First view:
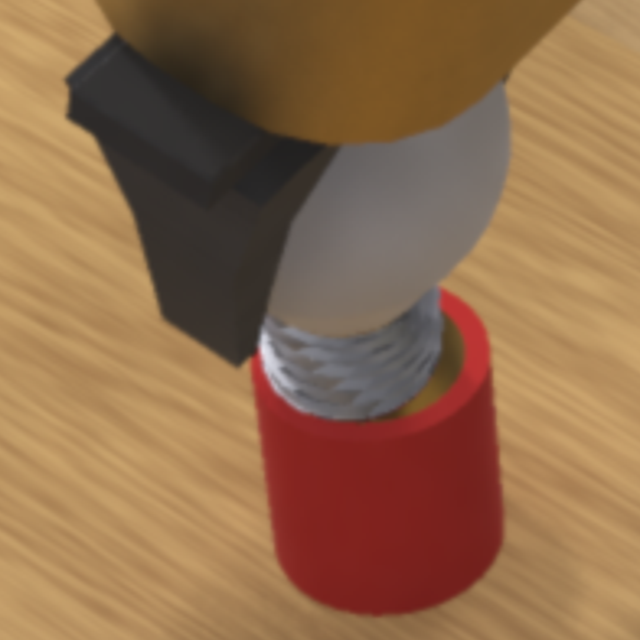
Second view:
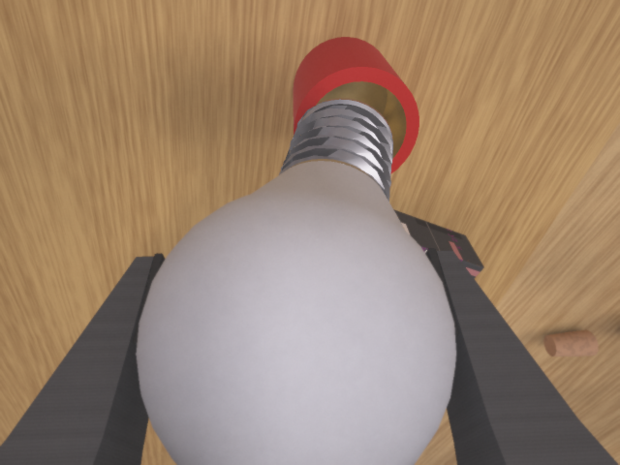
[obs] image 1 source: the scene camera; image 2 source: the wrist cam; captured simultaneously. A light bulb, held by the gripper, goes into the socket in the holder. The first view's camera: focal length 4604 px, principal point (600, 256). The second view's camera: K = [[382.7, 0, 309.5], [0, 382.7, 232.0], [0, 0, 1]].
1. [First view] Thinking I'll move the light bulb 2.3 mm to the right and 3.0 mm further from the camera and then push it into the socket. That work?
Not yet. Tilt the light bulb's rear end 16.8° further from the camera, pivoting on its leading end. Then make that move, and slide it straight in.
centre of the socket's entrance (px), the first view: (370, 356)
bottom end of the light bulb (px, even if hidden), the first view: (352, 346)
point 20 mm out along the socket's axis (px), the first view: (359, 252)
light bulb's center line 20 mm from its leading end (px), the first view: (343, 275)
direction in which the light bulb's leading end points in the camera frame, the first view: [0.02, 0.51, 0.86]
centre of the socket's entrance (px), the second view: (356, 133)
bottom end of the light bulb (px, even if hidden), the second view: (344, 141)
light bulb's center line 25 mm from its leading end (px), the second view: (328, 206)
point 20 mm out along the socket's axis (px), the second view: (368, 168)
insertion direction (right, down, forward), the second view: [-0.04, -0.61, 0.79]
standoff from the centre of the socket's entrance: 5.1 mm
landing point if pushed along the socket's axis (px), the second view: (342, 133)
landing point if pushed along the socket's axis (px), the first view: (355, 372)
